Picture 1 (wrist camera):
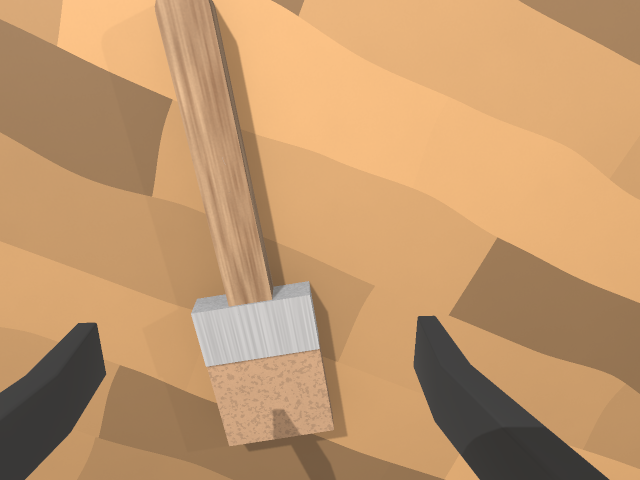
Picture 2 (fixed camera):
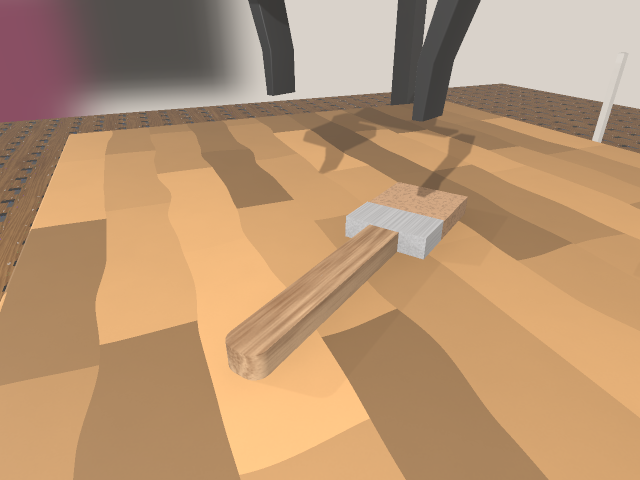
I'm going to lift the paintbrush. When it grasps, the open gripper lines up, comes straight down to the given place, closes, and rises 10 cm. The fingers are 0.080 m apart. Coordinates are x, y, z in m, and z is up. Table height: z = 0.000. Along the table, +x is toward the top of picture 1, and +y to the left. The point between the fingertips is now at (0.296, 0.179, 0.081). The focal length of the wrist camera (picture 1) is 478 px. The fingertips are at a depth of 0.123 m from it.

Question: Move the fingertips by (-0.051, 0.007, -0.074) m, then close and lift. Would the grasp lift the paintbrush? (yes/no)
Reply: yes
